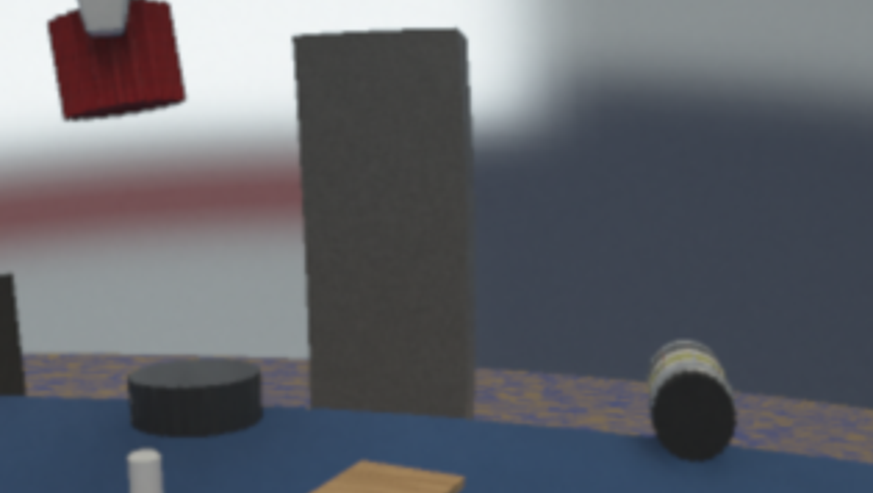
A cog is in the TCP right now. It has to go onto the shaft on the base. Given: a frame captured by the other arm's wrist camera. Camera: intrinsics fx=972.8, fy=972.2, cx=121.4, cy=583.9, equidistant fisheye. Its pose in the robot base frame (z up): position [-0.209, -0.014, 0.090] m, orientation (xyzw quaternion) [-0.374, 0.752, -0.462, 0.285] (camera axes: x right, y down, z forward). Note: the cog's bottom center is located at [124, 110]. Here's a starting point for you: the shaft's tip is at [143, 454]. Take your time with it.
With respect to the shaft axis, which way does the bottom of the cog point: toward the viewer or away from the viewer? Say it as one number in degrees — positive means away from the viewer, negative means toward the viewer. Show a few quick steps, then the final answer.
If it were straight, the cog would be seen about 94° from end-on
It's seen about 96° from end-on
Its top leans 96 - 94 = 2° away from the viewer, so its bottom points toward the viewer
Answer: -2
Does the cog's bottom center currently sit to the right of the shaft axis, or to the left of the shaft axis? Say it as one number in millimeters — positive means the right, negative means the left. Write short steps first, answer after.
Bottom at [124, 110], shaft at [143, 454]
Gap along the axis ≈ 81.1 mm
Pushed straight on, it lands at [152, 453]
Its miss has a component of 9.1 px to the right
Scale that way ≈ 4.18 px/mm
Offset = 9.1 / 4.18 = 2.2 mm
Answer: 2.2
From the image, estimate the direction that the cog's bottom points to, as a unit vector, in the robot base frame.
[-0.08, -0.03, -1.00]
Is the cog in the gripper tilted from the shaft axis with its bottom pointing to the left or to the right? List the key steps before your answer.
Bottom at [124, 110]
10 mm back along its center line: [117, 67]
If it were straight, that would be at [121, 66]
The difference has a component of 3.5 px to the left
At about 4.53 px/mm, that's 3.5 / 4.53 = 0.8 mm
Its top leans asin(0.8 / 10) = 5° that way, so its bottom points to the right
Answer: Right
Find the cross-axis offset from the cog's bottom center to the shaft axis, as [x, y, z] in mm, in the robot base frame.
[1.4, 1.7, 0.0]
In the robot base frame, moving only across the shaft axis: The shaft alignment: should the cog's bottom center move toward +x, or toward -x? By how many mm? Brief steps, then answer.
Move to the right ≈ -2.2 mm, along [-0.56, -0.83, 0.00]
Move away from the viewer ≈ 0.2 mm, along [0.83, -0.56, 0.00]
x: -2.2 × -0.56 + 0.2 × 0.83 = 1.4 mm
Answer: +x, 1.4 mm
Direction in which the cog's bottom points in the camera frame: [0.16, 0.92, 0.36]
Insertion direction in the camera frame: [0.08, 0.91, 0.41]
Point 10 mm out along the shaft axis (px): [140, 413]
